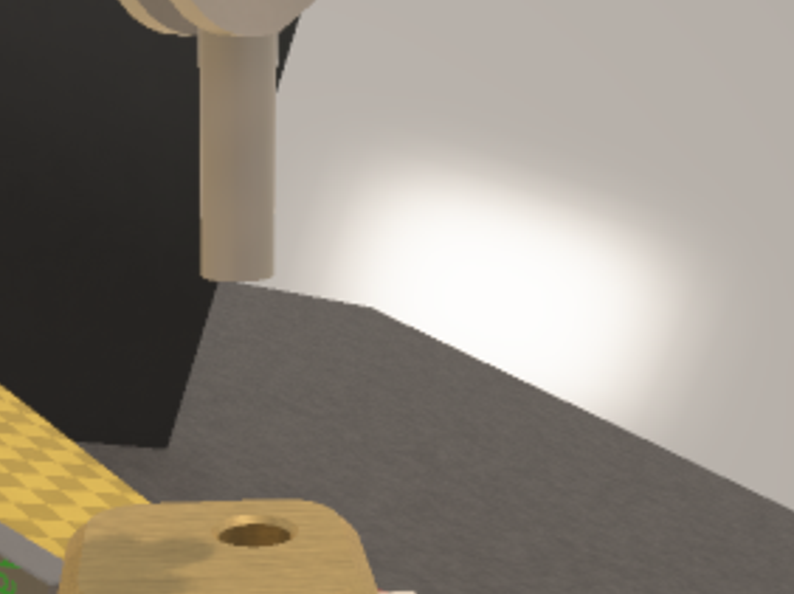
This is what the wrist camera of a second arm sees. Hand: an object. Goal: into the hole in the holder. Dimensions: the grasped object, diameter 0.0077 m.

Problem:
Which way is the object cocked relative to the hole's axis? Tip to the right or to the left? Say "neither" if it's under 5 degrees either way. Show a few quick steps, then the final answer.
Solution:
Tip at (237, 274)
20 mm back along its center line: (237, 75)
If it were straight, that would be at (233, 75)
The difference has a component of 4.0 px to the right
At about 10.03 px/mm, that's 4.0 / 10.03 = 0.4 mm
Its rear end leans asin(0.4 / 20) = 1° that way, so its tip points to the left
Answer: neither
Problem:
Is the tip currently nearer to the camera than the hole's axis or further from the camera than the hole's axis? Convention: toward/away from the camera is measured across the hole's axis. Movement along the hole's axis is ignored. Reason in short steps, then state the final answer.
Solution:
Tip at (237, 274), hole at (254, 530)
Gap along the axis ≈ 29.6 mm
Pushed straight in, it lands at (243, 537)
Its miss has a component of 6.6 px nearer to the camera
Scale that way ≈ 3.27 px/mm
Offset = 6.6 / 3.27 = 2.0 mm
Answer: nearer
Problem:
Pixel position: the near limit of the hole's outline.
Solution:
(255, 544)
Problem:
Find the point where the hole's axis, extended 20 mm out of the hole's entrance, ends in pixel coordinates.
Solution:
(251, 358)
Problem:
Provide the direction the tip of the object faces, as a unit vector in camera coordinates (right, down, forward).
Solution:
[0.01, 0.94, 0.35]
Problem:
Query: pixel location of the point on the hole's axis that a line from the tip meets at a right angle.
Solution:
(250, 270)
